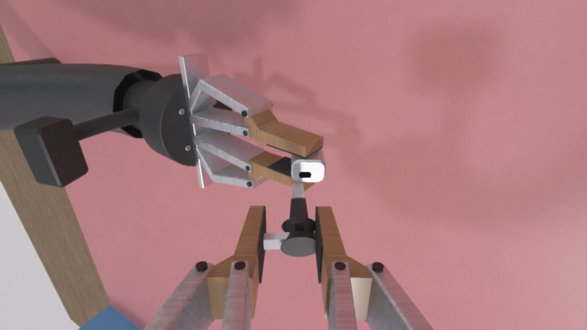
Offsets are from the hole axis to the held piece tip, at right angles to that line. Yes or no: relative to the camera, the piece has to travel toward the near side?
Yes

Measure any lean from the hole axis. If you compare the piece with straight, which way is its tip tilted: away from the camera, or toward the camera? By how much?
Away from the camera, 6 degrees

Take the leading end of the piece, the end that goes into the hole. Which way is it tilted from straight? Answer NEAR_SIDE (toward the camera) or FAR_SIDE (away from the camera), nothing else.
FAR_SIDE

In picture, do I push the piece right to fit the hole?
Yes
